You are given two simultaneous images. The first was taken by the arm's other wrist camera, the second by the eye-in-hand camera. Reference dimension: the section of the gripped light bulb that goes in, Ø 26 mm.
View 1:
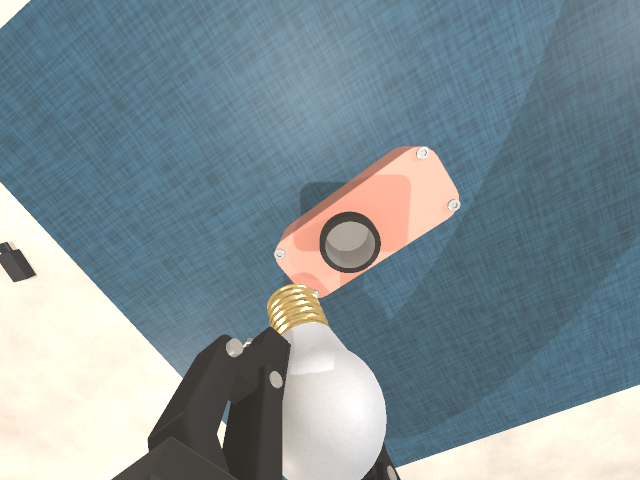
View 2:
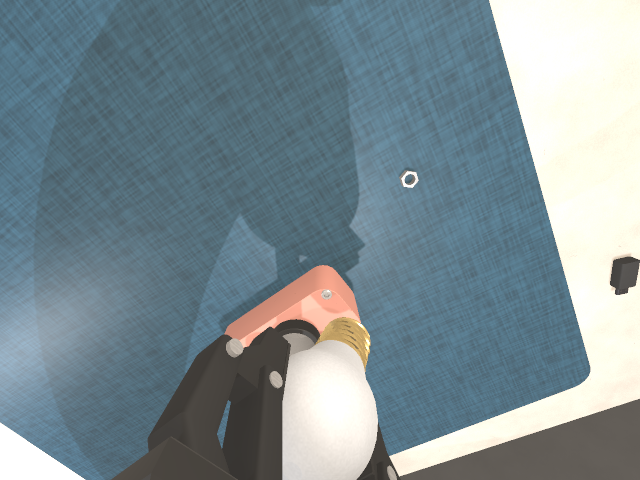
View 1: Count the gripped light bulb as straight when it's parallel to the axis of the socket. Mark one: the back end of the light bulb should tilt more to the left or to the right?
left
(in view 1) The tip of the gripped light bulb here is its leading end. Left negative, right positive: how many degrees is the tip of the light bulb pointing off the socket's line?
-19°
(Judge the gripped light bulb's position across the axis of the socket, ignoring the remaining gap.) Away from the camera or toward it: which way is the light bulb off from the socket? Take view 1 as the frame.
away
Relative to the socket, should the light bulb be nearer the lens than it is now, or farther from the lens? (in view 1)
Nearer
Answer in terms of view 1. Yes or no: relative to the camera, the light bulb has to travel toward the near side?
Yes
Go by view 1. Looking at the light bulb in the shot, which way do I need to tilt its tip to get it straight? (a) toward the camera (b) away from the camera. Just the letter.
b
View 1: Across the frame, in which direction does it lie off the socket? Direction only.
left
